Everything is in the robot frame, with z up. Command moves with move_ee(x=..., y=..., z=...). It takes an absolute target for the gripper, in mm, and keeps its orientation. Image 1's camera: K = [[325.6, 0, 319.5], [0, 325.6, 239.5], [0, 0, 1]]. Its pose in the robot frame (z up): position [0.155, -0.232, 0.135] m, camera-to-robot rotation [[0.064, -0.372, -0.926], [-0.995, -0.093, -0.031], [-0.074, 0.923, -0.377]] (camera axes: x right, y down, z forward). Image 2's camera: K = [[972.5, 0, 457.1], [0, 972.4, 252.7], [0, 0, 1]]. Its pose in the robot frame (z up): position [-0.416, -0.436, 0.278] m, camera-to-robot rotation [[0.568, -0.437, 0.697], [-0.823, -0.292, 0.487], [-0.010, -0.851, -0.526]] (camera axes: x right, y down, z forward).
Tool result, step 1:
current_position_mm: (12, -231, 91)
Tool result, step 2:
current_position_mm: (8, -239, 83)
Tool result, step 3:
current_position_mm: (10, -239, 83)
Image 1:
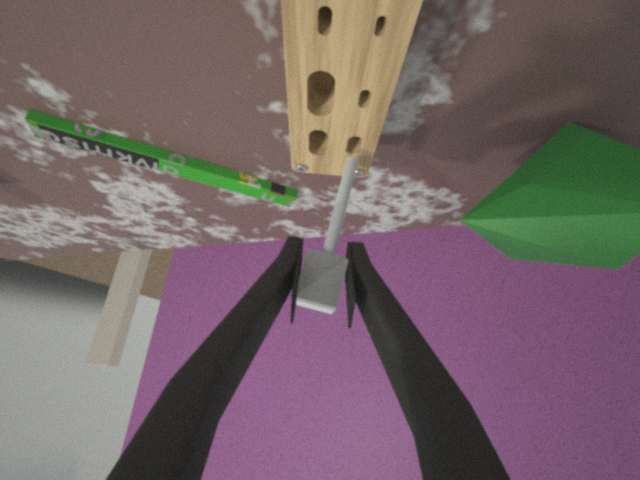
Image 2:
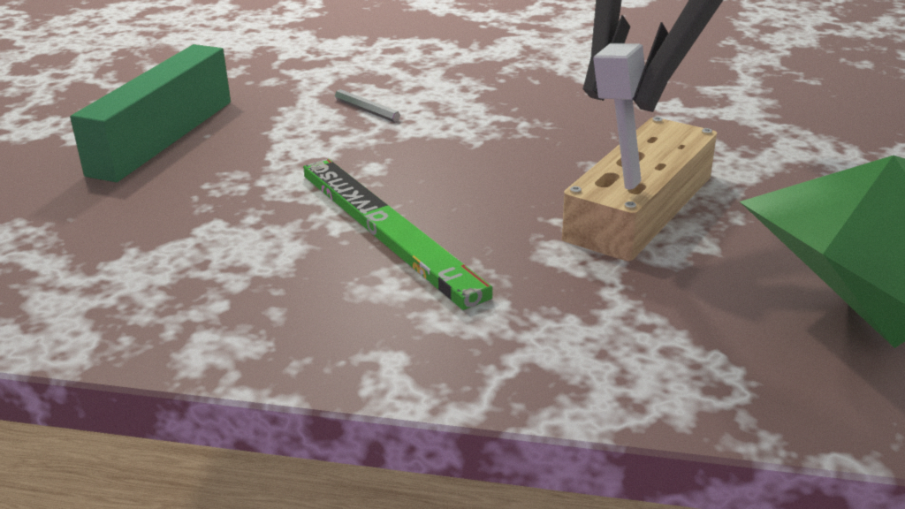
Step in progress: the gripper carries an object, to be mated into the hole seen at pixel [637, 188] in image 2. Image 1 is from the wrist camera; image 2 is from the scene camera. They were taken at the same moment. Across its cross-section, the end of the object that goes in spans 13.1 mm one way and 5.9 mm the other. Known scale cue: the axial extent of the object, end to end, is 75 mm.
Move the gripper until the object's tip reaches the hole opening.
move_ee(x=17, y=-239, z=77)

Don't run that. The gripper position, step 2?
(8, -239, 83)
